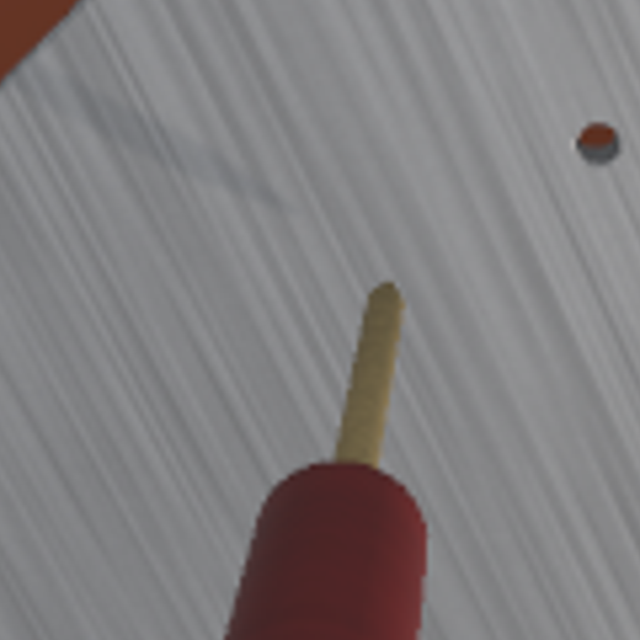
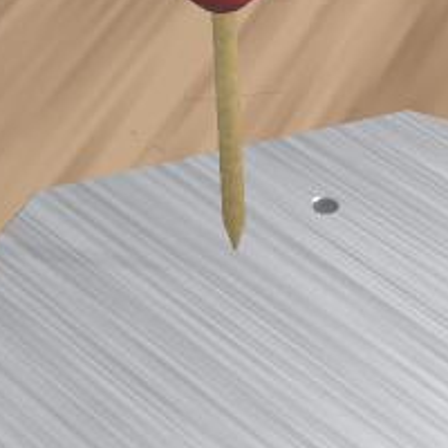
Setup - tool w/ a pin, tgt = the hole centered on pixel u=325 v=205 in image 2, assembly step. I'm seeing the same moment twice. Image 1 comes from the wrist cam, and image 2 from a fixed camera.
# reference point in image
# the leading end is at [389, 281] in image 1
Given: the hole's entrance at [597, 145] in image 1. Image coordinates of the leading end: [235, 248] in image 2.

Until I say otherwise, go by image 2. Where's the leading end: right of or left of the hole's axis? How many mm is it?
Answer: 10.8 mm left
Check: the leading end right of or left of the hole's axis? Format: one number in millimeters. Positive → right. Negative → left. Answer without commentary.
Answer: -10.8
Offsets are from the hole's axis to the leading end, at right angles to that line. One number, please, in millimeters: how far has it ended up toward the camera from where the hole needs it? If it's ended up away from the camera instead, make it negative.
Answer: +14.1 mm
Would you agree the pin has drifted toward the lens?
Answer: Yes
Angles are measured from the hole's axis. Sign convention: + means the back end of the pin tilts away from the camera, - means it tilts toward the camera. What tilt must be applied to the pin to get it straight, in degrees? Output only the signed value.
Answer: -4
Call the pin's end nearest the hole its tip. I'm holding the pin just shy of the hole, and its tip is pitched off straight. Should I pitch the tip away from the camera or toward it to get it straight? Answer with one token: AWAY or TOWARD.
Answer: AWAY
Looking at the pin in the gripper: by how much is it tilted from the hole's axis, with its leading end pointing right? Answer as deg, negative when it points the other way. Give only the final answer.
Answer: 3
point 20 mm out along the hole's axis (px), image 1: [617, 269]
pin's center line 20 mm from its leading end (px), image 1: [366, 406]
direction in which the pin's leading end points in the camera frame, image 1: [0.02, -0.19, 0.98]
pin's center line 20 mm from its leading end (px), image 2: [228, 107]
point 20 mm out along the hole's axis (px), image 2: [331, 75]
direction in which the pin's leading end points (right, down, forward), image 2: [0.07, 0.84, 0.53]
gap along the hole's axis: 4.1 mm
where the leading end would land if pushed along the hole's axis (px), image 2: [235, 274]
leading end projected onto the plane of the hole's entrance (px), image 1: [392, 256]
